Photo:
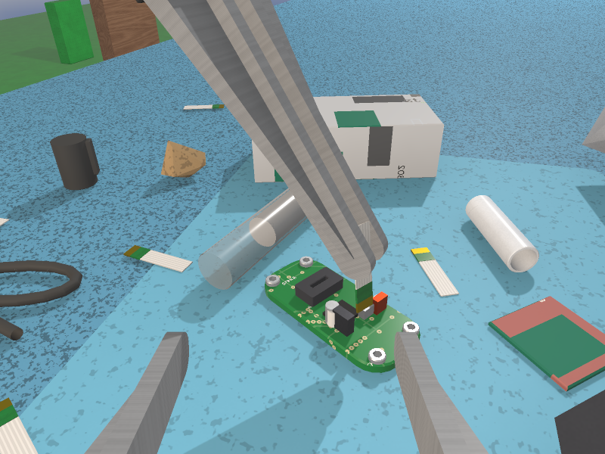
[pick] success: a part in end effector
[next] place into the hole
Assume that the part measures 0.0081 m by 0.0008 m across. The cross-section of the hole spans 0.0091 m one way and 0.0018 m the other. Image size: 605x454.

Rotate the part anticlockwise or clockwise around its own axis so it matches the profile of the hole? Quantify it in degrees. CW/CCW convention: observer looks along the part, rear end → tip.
Anticlockwise, 2 deg
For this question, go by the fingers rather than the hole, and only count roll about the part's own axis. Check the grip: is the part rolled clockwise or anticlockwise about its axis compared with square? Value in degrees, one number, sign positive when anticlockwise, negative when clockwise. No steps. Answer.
-21
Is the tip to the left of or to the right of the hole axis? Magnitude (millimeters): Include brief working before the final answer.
Tip at [364, 308], hole at [319, 281]
Gap along the axis ≈ 3.5 mm
Pushed straight in, it lands at [364, 315]
Its miss has a component of 45.9 px to the right
Scale that way ≈ 2.56 px/mm
Offset = 45.9 / 2.56 = 17.9 mm
Answer: Right, 17.9 mm
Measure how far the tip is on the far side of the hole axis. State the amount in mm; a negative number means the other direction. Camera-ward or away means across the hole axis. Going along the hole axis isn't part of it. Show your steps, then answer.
Tip at [364, 308], hole at [319, 281]
Gap along the axis ≈ 3.5 mm
Pushed straight in, it lands at [364, 315]
Its miss has a component of 31.4 px nearer to the camera
Scale that way ≈ 1.69 px/mm
Offset = 31.4 / 1.69 = 18.6 mm
Answer: -18.6
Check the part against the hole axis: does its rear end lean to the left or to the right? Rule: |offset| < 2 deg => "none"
Left
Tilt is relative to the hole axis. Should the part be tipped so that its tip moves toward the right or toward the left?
Its tip should move toward the left.
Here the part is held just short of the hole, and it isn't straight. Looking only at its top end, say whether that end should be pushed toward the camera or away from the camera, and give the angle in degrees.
Toward the camera, 8°
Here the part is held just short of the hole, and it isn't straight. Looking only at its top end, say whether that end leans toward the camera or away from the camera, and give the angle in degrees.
Away from the camera, 8°
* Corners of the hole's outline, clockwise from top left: [309, 285], [325, 275], [328, 277], [312, 287]
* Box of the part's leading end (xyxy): [356, 303, 372, 313]
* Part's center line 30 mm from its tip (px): [362, 235]
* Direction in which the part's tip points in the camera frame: [0.08, 0.91, 0.41]
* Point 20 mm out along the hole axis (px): [319, 241]
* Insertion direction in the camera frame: [0.01, 0.84, 0.54]
